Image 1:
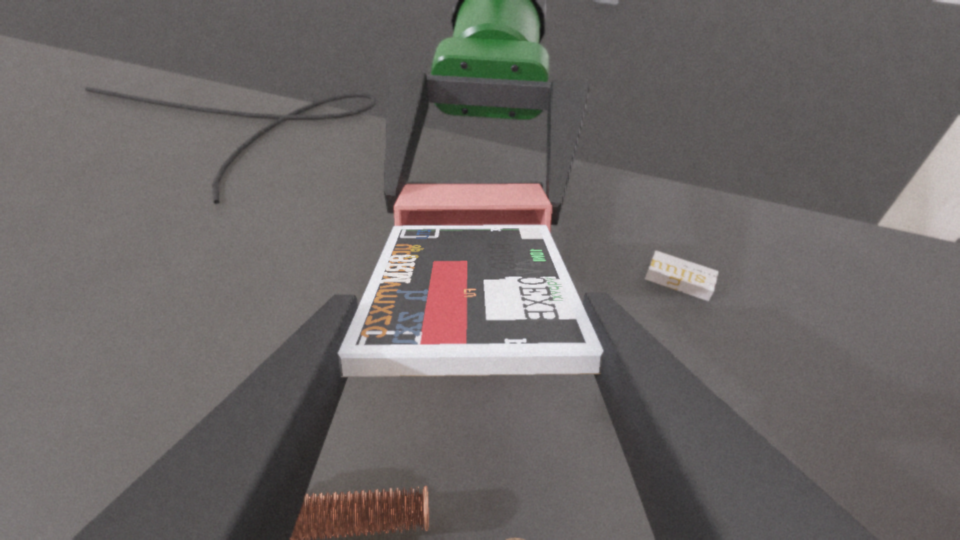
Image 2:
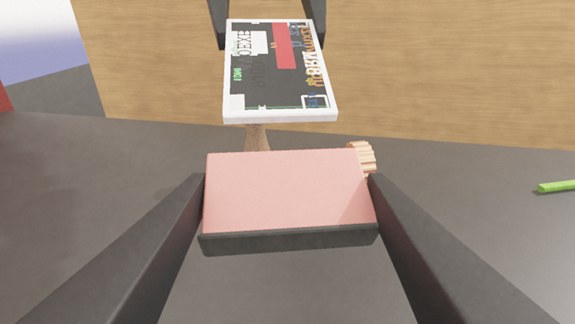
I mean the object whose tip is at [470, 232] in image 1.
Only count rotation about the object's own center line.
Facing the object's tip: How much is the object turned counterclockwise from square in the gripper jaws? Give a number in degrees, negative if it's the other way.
0.0
